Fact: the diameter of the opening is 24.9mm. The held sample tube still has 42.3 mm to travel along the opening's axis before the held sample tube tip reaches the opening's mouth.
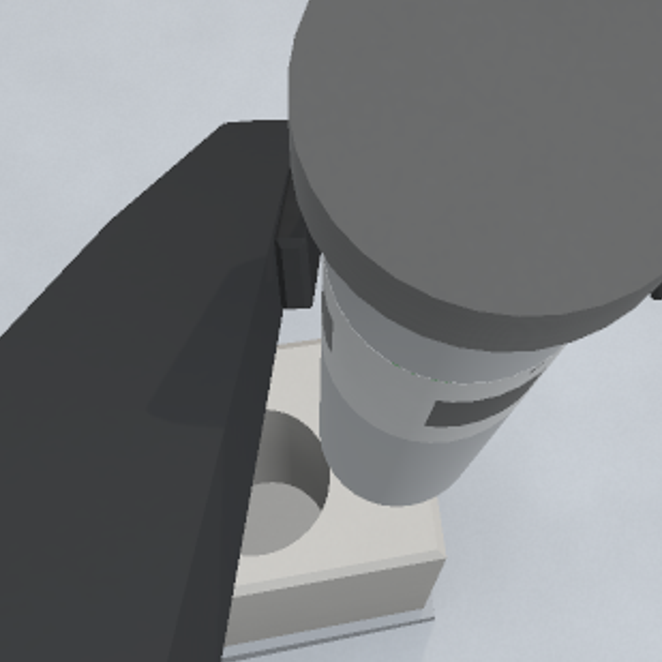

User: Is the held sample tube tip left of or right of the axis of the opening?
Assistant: right
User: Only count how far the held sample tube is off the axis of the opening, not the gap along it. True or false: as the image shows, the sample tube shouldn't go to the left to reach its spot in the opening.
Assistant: False
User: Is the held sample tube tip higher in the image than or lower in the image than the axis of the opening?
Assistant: lower
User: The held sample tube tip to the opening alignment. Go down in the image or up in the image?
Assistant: up
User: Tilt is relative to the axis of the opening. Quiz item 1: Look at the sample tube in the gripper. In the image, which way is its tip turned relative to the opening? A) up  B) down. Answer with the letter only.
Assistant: A
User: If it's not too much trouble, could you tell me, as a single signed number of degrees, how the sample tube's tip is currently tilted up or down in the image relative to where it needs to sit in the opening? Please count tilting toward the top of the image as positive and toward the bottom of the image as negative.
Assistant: +6°
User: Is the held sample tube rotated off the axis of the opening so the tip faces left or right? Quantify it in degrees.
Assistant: 1° left
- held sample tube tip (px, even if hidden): (399, 424)
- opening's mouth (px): (256, 480)
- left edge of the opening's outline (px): (183, 478)
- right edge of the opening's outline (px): (329, 483)
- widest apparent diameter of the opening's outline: 153 px
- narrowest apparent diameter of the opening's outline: 141 px
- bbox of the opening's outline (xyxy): [182, 409, 329, 555]
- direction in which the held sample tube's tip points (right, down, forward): [-0.17, 0.39, 0.90]
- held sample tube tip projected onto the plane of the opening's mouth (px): (386, 488)
